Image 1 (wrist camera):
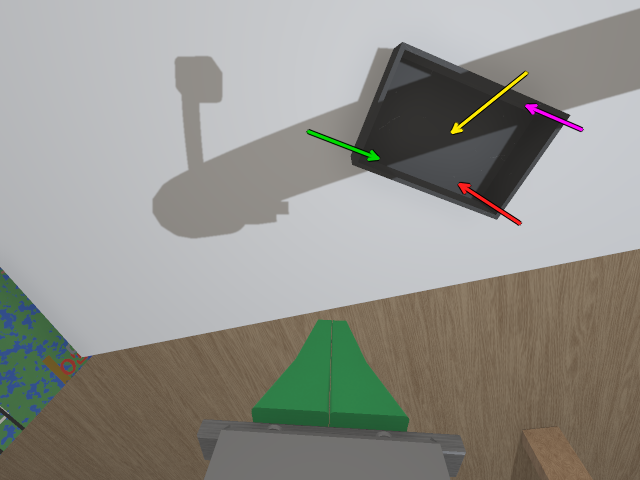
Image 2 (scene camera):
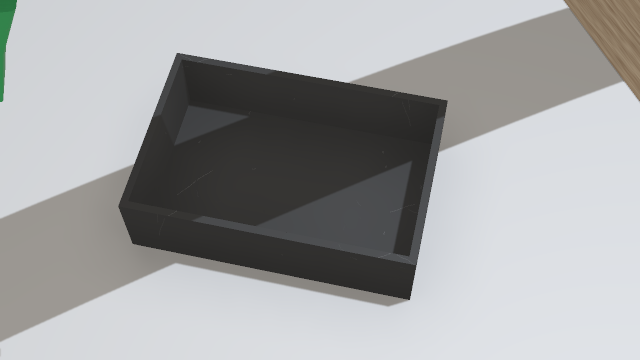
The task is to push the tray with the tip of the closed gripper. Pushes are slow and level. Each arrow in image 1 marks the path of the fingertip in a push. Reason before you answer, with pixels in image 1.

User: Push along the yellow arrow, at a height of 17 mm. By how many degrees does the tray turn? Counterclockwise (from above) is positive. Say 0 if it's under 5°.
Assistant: Center of mass: (445, 136)
Path: (526, 72) to (452, 132)
The line of the push goes through the center of mass.
That leaves almost no lever to turn it.
Answer: 0
